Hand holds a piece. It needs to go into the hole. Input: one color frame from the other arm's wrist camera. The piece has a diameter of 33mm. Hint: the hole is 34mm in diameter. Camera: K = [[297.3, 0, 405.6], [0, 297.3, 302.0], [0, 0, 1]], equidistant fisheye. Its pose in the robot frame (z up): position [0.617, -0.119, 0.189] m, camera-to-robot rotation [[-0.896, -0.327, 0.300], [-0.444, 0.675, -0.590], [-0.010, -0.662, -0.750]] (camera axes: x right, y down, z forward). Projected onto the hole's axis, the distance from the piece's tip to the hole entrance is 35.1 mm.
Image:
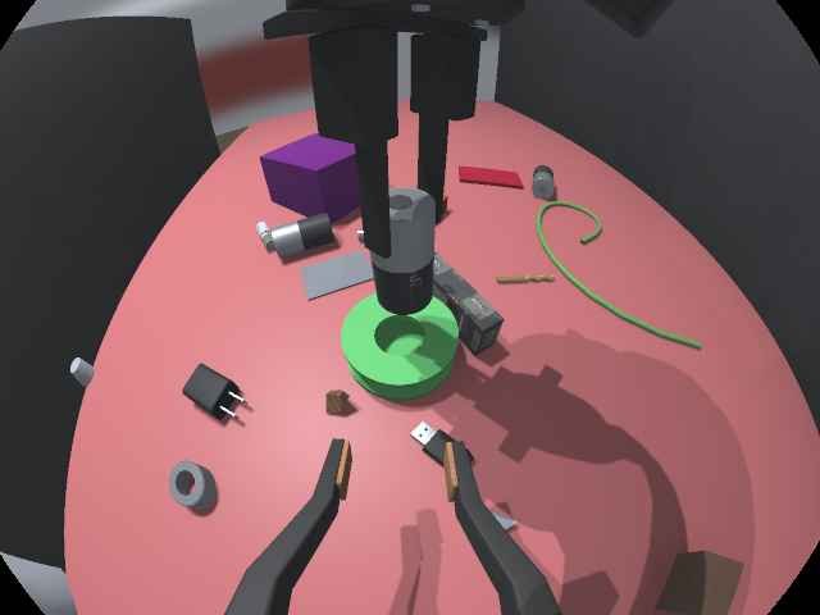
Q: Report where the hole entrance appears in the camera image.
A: (399, 334)
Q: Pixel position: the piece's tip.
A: (404, 293)
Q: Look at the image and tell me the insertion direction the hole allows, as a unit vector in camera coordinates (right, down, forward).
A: [0.01, 0.66, 0.75]
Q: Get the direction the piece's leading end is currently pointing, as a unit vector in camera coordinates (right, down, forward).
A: [0.04, 0.65, 0.76]
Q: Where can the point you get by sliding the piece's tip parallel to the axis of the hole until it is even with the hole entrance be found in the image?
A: (405, 328)
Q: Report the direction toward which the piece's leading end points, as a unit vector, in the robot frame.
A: [-0.02, -0.02, -1.00]
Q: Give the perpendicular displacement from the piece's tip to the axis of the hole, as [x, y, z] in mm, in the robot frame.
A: [1.6, 5.8, 0.0]
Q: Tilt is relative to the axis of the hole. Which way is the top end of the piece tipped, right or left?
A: It's tipped left.
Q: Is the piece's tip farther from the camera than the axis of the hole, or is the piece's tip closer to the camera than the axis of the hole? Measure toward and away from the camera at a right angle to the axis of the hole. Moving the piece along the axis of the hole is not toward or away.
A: Farther
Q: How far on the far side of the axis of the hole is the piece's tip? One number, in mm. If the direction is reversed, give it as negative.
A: 4
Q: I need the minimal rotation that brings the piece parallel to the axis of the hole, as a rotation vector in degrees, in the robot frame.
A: [1, -1, 0]
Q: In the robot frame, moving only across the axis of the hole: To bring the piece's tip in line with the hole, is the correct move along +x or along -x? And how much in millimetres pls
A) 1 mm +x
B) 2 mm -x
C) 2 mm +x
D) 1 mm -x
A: C
